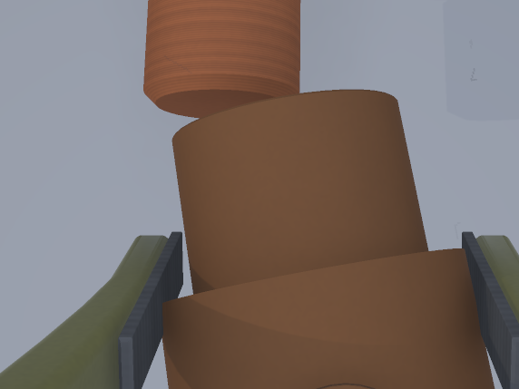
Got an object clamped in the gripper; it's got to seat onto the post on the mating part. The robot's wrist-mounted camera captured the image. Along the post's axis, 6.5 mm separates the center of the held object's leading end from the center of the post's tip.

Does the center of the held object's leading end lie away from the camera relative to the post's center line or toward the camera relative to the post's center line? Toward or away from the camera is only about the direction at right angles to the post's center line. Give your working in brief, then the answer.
Leading end at x=285, y=121, post at x=221, y=105
Gap along the axis ≈ 6.5 mm
Pushed straight on, it lands at x=286, y=78
Its miss has a component of 28.0 px toward the camera
Scale that way ≈ 1.56 px/mm
Offset = 28.0 / 1.56 = 17.9 mm
Final answer: toward
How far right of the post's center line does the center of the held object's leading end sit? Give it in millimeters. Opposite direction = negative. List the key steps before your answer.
Leading end at x=285, y=121, post at x=221, y=105
Gap along the axis ≈ 6.5 mm
Pushed straight on, it lands at x=286, y=78
Its miss has a component of 63.5 px right
Scale that way ≈ 6.46 px/mm
Offset = 63.5 / 6.46 = 9.8 mm
Final answer: 9.8
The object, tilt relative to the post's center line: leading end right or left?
left
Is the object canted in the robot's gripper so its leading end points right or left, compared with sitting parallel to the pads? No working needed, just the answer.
left
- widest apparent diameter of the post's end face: 132 px
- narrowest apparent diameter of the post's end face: 30 px
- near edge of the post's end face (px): x=220, y=89
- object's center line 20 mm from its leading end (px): x=309, y=260
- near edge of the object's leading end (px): x=290, y=94
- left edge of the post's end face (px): x=155, y=104
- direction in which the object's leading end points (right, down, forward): [-0.18, -0.95, 0.26]
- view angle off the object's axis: 78°
